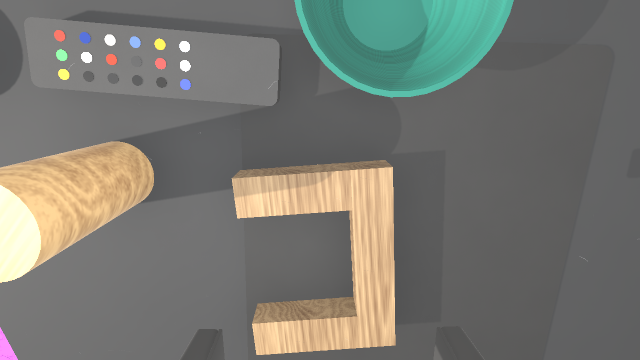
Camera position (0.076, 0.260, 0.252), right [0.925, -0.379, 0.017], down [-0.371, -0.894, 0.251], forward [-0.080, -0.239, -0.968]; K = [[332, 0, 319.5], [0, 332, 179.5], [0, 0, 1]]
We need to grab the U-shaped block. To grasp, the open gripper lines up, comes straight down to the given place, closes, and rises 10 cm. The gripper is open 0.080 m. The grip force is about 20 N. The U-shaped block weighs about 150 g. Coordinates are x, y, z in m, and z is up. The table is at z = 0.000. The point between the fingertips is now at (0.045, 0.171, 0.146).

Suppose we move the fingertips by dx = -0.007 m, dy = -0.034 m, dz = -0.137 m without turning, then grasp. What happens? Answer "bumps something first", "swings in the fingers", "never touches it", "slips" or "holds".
bumps something first
